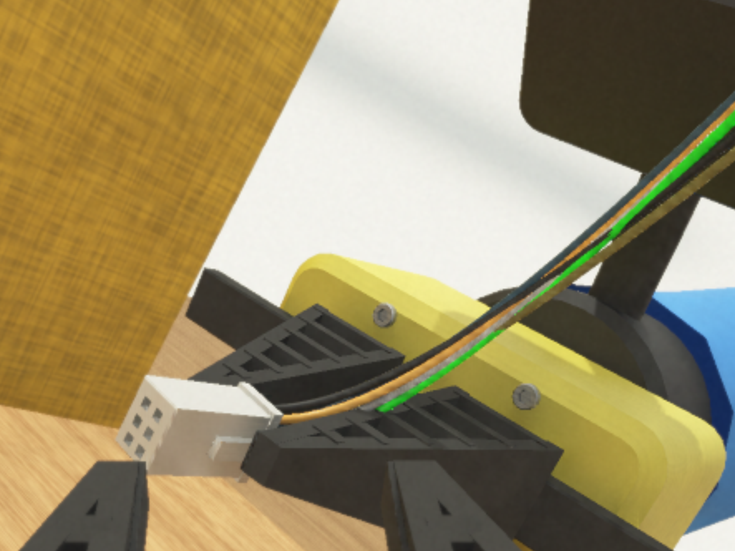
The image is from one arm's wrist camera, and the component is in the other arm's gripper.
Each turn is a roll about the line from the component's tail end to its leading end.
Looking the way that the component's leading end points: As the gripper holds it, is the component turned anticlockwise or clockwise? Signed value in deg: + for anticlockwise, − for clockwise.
4

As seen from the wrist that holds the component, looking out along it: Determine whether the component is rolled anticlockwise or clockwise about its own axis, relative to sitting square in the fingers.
anticlockwise

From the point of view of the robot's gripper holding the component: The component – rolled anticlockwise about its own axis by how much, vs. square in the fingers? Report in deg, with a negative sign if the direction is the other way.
4
